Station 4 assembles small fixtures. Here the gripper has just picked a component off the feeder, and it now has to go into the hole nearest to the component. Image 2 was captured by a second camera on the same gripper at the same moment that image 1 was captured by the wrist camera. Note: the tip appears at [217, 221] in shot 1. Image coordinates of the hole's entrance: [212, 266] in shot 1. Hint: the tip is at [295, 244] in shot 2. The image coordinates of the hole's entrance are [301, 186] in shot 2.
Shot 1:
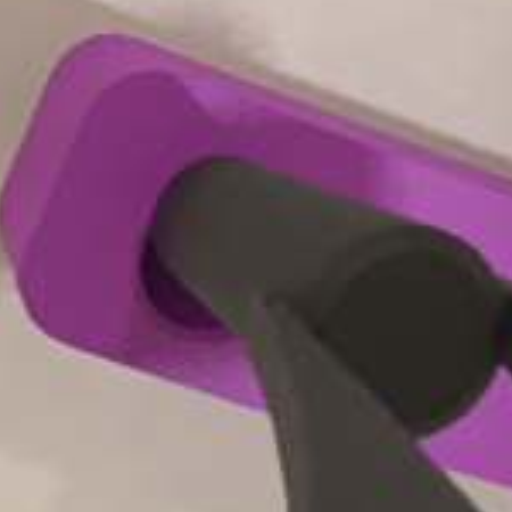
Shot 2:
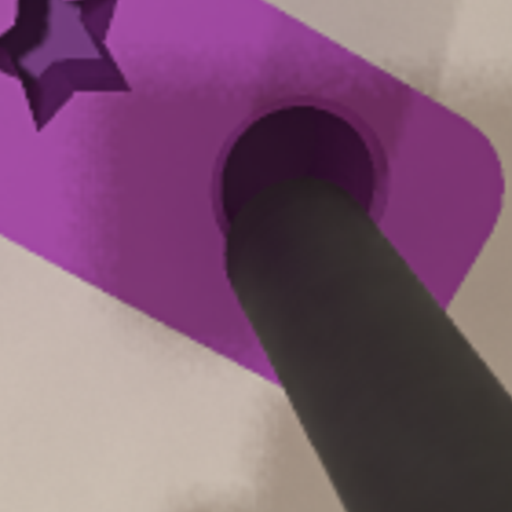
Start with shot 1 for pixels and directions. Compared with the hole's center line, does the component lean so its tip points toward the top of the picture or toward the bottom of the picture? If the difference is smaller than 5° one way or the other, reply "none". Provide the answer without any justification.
Down

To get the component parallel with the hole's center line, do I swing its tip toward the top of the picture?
Yes

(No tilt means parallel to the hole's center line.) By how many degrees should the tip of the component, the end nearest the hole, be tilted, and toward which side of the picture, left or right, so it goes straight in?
2° to the left

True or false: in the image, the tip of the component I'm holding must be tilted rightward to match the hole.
False

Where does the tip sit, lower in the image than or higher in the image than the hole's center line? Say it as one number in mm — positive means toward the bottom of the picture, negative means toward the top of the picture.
-7.0

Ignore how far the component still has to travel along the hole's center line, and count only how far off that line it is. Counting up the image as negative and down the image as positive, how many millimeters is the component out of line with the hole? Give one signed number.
-7.0 mm
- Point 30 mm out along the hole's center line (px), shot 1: [262, 330]
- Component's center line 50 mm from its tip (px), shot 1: [297, 271]
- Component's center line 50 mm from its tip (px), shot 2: [406, 419]
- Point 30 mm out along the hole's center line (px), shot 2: [359, 236]
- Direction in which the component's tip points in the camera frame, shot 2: [-0.03, -0.20, 0.98]
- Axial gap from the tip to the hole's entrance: 2.3 mm
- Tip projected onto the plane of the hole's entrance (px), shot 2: [291, 241]
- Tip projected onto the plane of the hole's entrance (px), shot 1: [214, 218]
